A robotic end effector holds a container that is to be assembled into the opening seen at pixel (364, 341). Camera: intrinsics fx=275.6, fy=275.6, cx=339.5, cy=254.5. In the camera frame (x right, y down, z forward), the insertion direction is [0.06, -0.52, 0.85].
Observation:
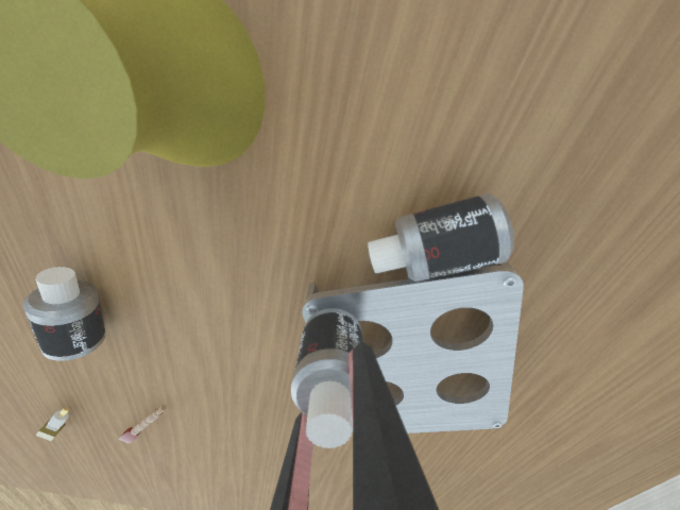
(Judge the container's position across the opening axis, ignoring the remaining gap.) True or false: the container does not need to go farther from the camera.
False

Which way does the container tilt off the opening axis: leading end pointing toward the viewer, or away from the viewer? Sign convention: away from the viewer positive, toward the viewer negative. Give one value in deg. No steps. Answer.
13

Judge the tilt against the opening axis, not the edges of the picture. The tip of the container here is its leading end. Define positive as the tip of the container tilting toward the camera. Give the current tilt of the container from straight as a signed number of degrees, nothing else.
-13

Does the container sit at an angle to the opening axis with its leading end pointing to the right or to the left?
left

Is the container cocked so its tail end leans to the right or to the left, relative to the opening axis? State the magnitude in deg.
4° right
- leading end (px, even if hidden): (332, 331)
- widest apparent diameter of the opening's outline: 57 px
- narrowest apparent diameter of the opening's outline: 39 px
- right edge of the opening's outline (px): (392, 343)
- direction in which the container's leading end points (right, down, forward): [0.00, -0.31, 0.95]
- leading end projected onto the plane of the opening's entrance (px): (333, 324)
